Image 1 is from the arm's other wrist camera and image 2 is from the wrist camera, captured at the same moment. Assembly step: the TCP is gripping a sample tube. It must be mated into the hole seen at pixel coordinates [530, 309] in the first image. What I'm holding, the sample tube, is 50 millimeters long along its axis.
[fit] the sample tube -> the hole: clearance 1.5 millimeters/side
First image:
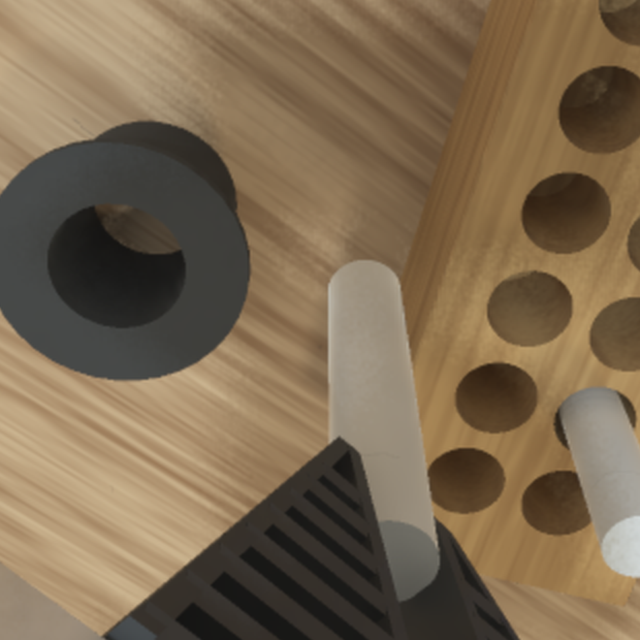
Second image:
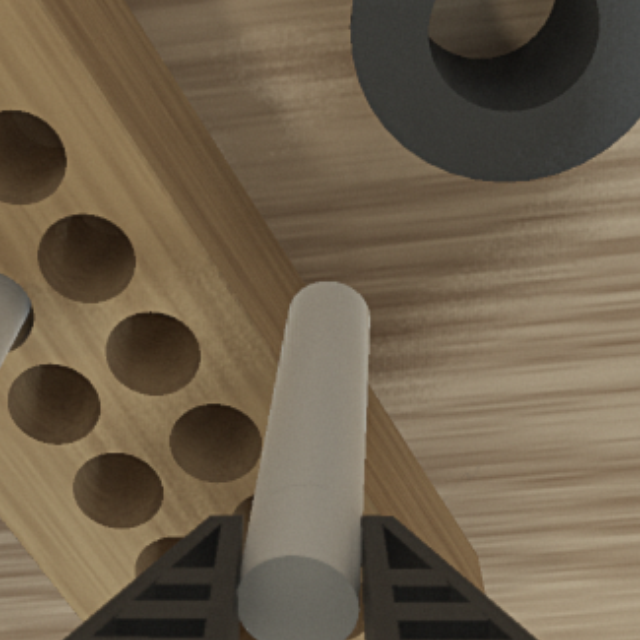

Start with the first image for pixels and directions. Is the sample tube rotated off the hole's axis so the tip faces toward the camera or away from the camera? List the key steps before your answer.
If it were straight, the sample tube would be seen about 28° from end-on
It's seen about 31° from end-on
Its rear end leans 31 - 28 = 3° away from the camera, so its tip points toward the camera
Answer: toward

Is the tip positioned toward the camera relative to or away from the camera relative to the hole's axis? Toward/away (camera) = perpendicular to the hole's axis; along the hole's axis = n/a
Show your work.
The first image: tip at (364, 288), hole at (530, 309)
The second image: tip at (329, 314), hole at (153, 354)
Let g be the gap along the axis, d the offset away from the first image's camera, and s the offset to the right in the first image
s ≈ -24.0 mm
In the first image it looks -9.2 mm out along the axis: 0.51 g + 0.85 d + 0.13 s = -9.2
In the second image it looks -10.4 mm out along the axis: 0.53 g - 0.27 d + 0.8 s = -10.4
Solving: g = 9.9 mm, d = -13.1 mm
Answer: toward

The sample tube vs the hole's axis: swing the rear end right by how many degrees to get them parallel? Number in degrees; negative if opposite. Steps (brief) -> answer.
Tip at (364, 288)
30 mm back along its center line: (374, 424)
If it were straight, that would be at (362, 415)
The difference has a component of 10.2 px right
At about 8.74 px/mm, that's 10.2 / 8.74 = 1.2 mm
Its rear end leans asin(1.2 / 30) = 2° that way, so its tip points left
Answer: -2

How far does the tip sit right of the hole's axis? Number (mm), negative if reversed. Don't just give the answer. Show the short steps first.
Tip at (364, 288), hole at (530, 309)
Gap along the axis ≈ 10.0 mm
Pushed straight in, it lands at (364, 257)
Its miss has a component of 155.3 px left
Scale that way ≈ 6.48 px/mm
Offset = 155.3 / 6.48 = 24.0 mm
Answer: -24.0
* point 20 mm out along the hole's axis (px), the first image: (553, 383)
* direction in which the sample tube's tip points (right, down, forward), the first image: [-0.04, -0.37, 0.93]
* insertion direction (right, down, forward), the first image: [0.00, -0.33, 0.94]
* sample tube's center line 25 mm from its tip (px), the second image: (316, 429)
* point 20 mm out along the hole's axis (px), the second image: (129, 439)
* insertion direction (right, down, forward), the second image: [0.03, -0.32, 0.95]
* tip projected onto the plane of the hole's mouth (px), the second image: (328, 278)
